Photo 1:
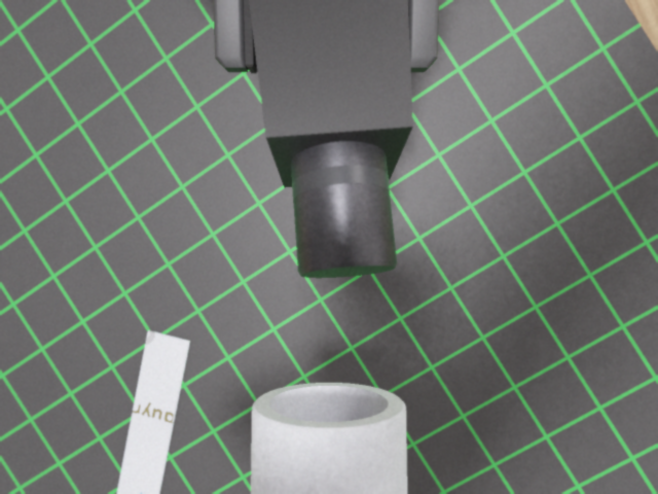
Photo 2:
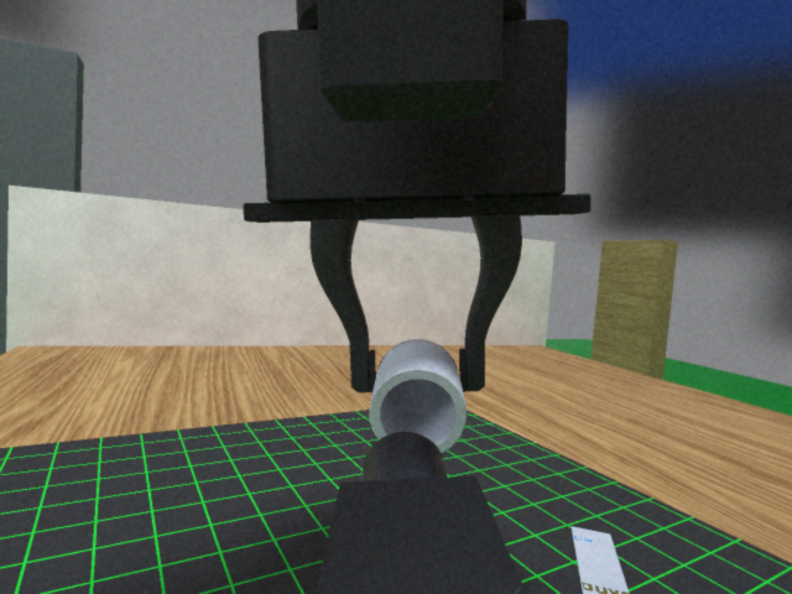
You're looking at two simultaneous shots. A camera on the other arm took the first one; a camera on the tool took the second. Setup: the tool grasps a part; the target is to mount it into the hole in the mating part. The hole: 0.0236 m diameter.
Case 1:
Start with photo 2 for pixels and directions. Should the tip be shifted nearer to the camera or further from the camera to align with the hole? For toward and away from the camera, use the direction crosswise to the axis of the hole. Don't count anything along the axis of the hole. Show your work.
Photo 2: tip at (403, 464), hole at (418, 415)
Photo 1: tip at (347, 272), hole at (329, 401)
Let g be the gap along the axis, d the offset away from photo 2's camera, and s the offset to the right in photo 2
s ≈ -3.8 mm
In photo 2 it looks 12.4 mm out along the axis: 0.44 g + 0.9 d + 0.03 s = 12.4
In photo 1 it looks 25.0 mm out along the axis: 0.96 g + 0.28 d + 0.01 s = 25.0
Solving: g = 25.7 mm, d = 1.3 mm
=> Nearer
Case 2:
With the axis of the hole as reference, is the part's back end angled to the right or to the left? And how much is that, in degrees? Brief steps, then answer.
Tip at (403, 464)
30 mm back along its center line: (411, 560)
If it were straight, that would be at (399, 549)
The difference has a component of 12.4 px to the right
At about 5.1 px/mm, that's 12.4 / 5.1 = 2.4 mm
Its back end leans asin(2.4 / 30) = 5° that way, so its tip points to the left
=> Right, 5°
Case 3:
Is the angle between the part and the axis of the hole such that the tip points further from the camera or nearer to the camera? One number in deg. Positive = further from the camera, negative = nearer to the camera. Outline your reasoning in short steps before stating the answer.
Tip at (403, 464)
30 mm back along its center line: (411, 560)
If it were straight, that would be at (399, 549)
The difference has a component of 11.0 px further from the camera
At about 4.41 px/mm, that's 11.0 / 4.41 = 2.5 mm
Its back end leans asin(2.5 / 30) = 5° that way, so its tip points nearer to the camera
=> -5
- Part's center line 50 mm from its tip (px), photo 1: (329, 55)
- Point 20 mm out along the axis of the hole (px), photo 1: (329, 300)
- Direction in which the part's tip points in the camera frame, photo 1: [0.08, 0.98, -0.17]
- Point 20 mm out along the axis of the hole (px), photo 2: (418, 448)
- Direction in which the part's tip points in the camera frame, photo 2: [-0.04, -0.29, 0.96]
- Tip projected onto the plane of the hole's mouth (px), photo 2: (405, 419)
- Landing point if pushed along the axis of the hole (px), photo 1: (348, 399)
